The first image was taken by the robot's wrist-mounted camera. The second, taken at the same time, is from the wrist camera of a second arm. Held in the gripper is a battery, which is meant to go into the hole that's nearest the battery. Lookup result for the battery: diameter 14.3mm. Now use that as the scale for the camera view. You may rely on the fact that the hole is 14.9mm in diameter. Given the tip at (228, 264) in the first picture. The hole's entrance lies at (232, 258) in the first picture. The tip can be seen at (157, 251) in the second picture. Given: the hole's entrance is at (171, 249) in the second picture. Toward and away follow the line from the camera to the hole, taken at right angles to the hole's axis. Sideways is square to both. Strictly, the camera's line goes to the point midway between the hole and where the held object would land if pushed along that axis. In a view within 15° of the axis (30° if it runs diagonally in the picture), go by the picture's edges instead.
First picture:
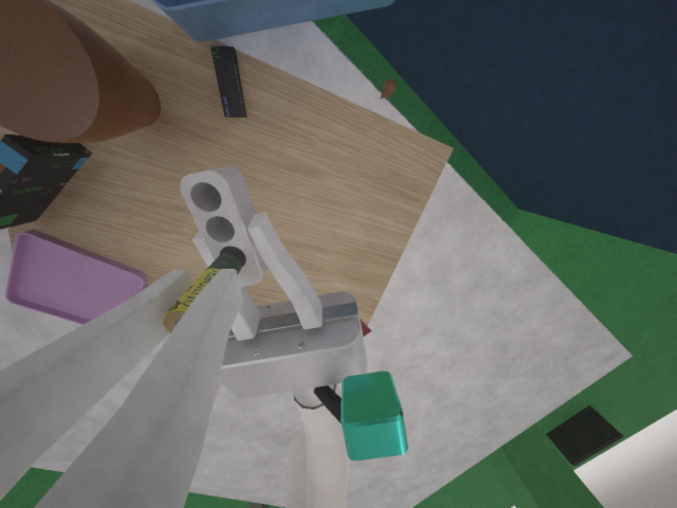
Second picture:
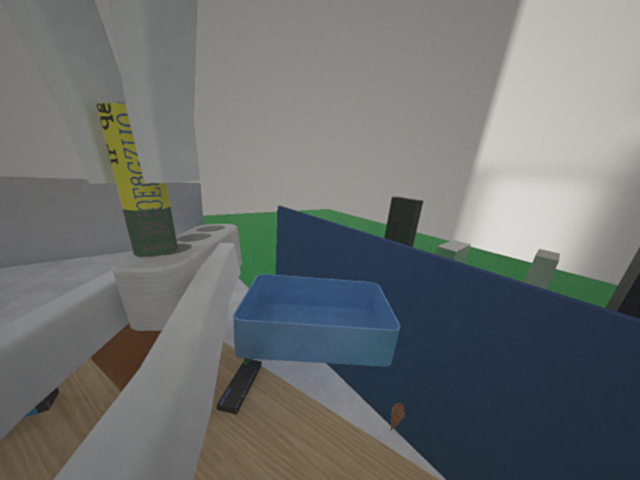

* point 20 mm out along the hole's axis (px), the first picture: (217, 275)
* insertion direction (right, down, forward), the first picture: [-0.04, -0.44, 0.90]
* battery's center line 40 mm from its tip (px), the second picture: (133, 141)
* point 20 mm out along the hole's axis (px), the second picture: (160, 200)
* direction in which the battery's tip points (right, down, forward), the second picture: [-0.04, 0.95, 0.32]
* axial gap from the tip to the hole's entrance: 0.4 mm
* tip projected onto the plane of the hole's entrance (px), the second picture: (157, 252)
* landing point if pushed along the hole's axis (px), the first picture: (229, 264)

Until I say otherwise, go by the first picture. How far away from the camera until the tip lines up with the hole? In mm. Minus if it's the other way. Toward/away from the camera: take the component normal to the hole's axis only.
-4.8

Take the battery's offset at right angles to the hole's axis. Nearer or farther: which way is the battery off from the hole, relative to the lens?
Farther

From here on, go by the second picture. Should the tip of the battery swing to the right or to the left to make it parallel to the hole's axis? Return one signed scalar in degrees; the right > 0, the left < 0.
2

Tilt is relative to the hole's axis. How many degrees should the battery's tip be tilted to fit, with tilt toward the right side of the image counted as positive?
2°
